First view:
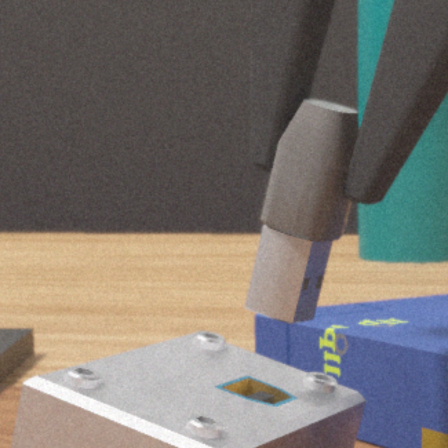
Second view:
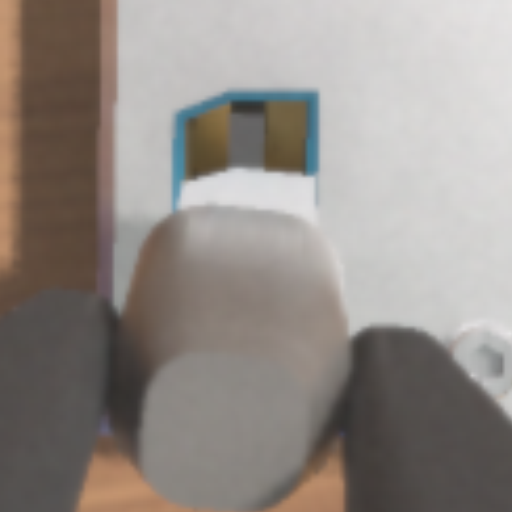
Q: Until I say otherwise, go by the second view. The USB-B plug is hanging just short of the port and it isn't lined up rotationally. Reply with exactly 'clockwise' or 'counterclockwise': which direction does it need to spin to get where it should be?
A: counterclockwise
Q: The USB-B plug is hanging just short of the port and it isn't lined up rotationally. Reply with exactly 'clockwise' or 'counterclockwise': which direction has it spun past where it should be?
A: clockwise
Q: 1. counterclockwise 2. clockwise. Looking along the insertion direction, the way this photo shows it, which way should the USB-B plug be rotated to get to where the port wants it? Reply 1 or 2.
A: 1
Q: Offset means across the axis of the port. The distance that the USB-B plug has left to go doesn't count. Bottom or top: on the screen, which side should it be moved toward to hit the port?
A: top
